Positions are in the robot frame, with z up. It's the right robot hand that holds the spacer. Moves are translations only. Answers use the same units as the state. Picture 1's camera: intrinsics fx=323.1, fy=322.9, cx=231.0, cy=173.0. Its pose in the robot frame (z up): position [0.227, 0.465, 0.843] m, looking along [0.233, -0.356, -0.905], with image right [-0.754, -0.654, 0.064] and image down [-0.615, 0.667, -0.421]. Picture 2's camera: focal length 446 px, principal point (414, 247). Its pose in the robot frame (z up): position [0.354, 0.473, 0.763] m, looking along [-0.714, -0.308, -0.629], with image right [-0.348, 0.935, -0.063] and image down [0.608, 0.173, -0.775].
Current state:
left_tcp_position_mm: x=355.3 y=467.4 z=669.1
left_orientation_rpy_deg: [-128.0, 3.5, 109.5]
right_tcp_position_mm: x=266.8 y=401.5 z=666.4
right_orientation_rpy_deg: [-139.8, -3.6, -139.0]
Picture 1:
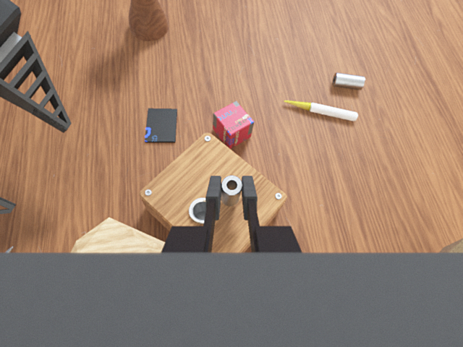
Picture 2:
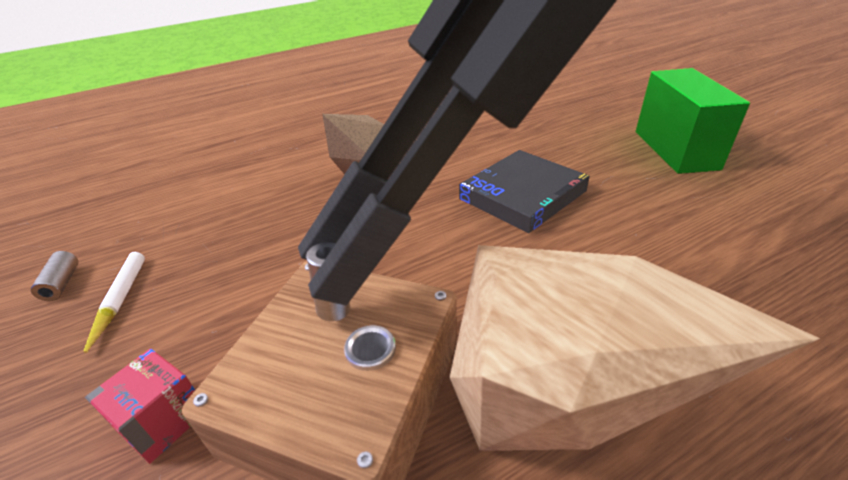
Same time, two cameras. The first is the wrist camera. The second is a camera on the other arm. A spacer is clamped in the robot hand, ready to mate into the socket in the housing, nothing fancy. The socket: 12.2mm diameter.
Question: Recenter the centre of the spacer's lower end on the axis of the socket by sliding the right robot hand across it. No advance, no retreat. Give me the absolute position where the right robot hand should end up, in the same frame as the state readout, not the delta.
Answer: x=274.9 y=418.8 z=666.4
